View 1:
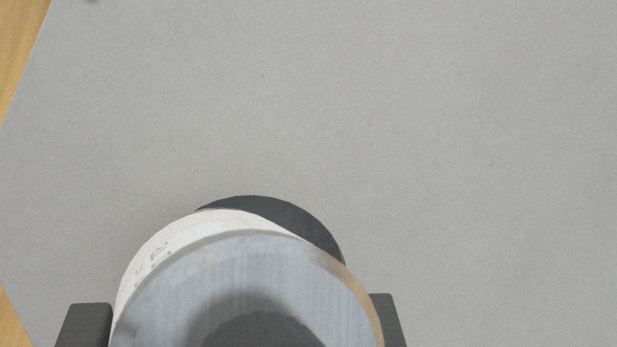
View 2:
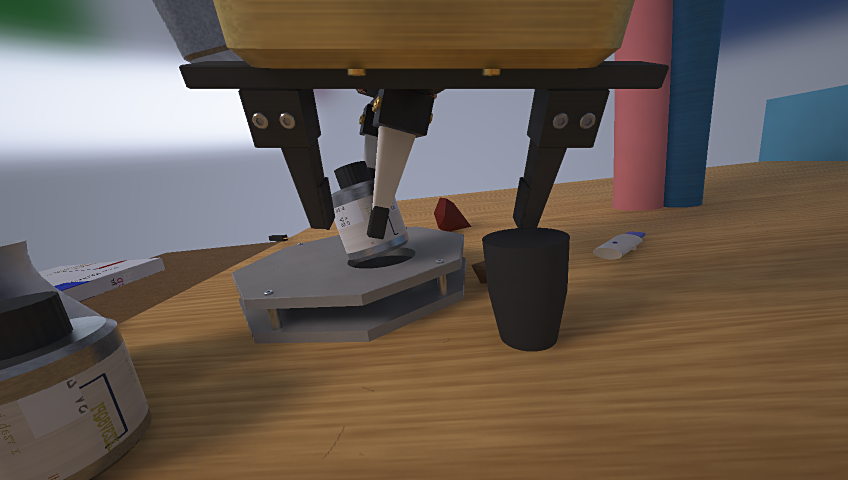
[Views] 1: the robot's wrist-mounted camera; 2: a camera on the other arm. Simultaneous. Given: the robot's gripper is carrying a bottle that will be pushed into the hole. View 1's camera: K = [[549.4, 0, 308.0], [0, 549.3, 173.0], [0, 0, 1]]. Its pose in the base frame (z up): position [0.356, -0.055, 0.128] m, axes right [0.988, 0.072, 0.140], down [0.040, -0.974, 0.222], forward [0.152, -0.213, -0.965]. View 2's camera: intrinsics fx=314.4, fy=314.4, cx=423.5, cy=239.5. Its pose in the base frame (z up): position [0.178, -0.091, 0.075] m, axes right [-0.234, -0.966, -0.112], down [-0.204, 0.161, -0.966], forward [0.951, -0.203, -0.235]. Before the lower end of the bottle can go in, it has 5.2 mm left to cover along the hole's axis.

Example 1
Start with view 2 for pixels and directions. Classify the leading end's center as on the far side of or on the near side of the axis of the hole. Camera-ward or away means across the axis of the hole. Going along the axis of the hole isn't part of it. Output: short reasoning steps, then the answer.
View 2: leading end at x=380, y=251, hole at x=381, y=256
View 1: leading end at x=216, y=300, hole at x=249, y=292
Let g be the gap along the axis, d the offset away from view 2's camera, and s the offset to the right in view 2
s ≈ -0.3 mm
In view 2 it looks 3.3 mm out along the axis: 0.96 g + 0.27 d = 3.3
In view 1 it looks -6.3 mm across the axis (right is positive): 0.98 d - 0.19 s = -6.3
Solving: g = 5.3 mm, d = -6.5 mm
Final answer: near side
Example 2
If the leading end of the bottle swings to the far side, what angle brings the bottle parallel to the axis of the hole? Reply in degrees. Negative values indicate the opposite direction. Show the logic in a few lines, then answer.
If it were straight, the bottle would be seen about 75° from end-on
It's seen about 83° from end-on
Its tail end leans 83 - 75 = 8° to the far side, so its leading end points to the near side
Final answer: 8
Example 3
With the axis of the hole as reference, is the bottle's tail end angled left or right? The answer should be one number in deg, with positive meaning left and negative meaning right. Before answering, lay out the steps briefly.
Leading end at x=380, y=251
50 mm back along its center line: x=350, y=168
If it were straight, that would be at x=367, y=163
The difference has a component of 17.8 px left
At about 1.83 px/mm, that's 17.8 / 1.83 = 9.7 mm
Its tail end leans asin(9.7 / 50) = 11° that way, so its leading end points right
Final answer: 11
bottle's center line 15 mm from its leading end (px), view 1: x=228, y=324
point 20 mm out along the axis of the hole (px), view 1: x=253, y=343
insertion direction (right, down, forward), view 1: [-0.14, -0.22, 0.97]
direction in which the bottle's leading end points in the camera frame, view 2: [0.32, 0.94, 0.13]
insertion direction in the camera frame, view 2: [0.11, 0.97, 0.23]
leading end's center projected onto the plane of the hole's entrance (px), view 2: x=381, y=259
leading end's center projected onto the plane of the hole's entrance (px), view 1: x=217, y=289
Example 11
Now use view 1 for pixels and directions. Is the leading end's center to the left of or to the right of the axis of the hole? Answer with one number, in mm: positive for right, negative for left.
-6.4
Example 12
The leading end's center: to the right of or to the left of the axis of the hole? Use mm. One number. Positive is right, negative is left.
-6.4
